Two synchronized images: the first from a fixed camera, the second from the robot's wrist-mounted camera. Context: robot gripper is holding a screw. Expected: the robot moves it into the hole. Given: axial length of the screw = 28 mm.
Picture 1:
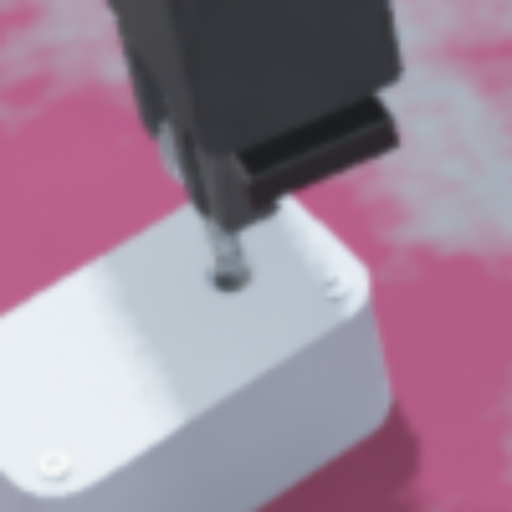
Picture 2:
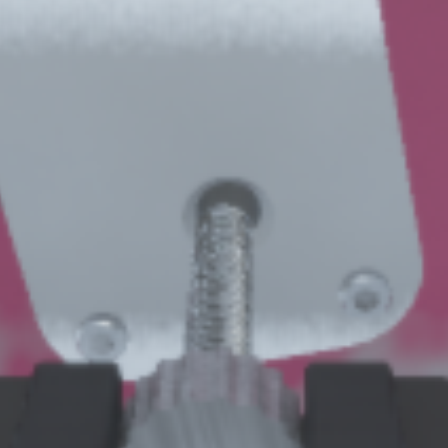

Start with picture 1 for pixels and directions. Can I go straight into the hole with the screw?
Yes. It's lined up and straight, so push it straight in.
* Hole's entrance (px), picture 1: [231, 273]
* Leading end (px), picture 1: [230, 266]
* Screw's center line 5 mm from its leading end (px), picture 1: [224, 243]
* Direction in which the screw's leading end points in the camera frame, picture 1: [0.05, 0.73, 0.68]
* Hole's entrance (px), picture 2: [228, 218]
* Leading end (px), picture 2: [223, 229]
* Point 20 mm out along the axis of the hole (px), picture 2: [221, 369]
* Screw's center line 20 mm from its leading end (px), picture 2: [215, 387]
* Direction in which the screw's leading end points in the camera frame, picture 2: [0.00, -0.31, 0.95]
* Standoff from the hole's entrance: 1.9 mm
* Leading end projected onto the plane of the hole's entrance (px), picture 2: [224, 217]
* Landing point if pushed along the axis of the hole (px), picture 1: [232, 274]
